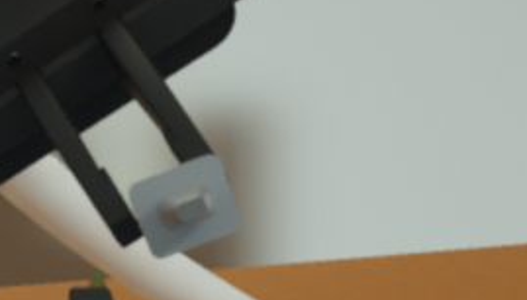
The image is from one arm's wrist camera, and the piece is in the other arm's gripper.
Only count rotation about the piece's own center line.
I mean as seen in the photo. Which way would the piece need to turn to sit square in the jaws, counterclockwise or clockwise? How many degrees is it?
10.8 degrees counterclockwise
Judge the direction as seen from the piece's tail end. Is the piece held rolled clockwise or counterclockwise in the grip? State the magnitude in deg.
10.8 degrees counterclockwise
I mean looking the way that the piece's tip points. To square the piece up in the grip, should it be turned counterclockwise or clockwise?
clockwise
